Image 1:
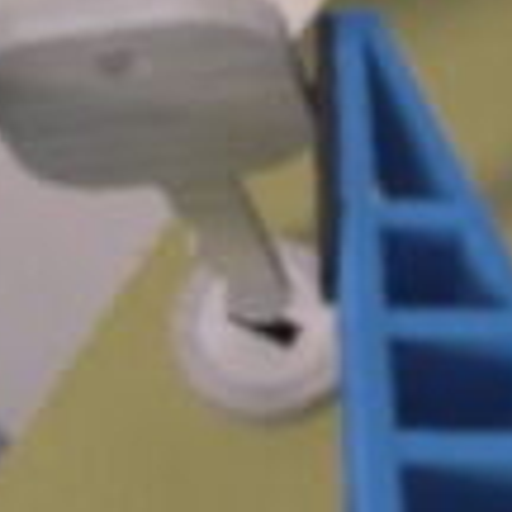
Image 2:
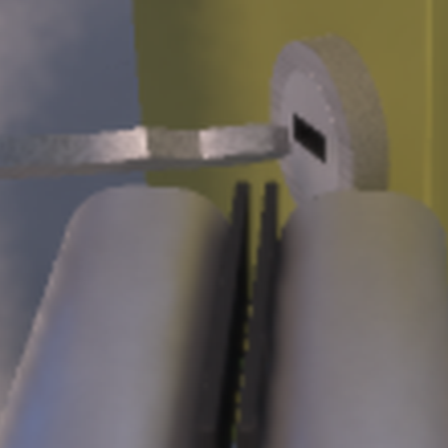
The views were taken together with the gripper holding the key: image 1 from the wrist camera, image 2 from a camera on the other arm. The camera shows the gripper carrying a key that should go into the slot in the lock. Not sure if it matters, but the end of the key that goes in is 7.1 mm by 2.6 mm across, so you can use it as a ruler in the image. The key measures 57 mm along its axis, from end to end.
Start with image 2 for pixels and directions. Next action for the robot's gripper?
Tilt the key's tail end 7° down in the image and 7° farther from the camera, pivoting on its leading end. Twist it 31° clockwise, as seen from its tail end. Then slide it straight in.
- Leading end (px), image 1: (262, 309)
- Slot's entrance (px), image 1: (264, 322)
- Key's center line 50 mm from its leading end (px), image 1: (128, 59)
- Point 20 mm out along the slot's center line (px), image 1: (249, 214)
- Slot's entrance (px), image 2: (309, 137)
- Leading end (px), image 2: (284, 142)
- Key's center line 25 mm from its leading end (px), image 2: (38, 155)
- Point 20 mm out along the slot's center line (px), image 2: (113, 176)
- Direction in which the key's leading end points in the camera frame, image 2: [0.86, -0.09, 0.50]
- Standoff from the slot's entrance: 2.7 mm
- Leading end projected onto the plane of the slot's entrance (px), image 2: (309, 137)
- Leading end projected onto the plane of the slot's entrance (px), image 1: (264, 322)

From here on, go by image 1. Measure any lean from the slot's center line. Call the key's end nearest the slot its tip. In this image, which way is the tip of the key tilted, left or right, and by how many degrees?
Right, 9 degrees

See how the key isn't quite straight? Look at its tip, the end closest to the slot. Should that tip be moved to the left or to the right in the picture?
Left
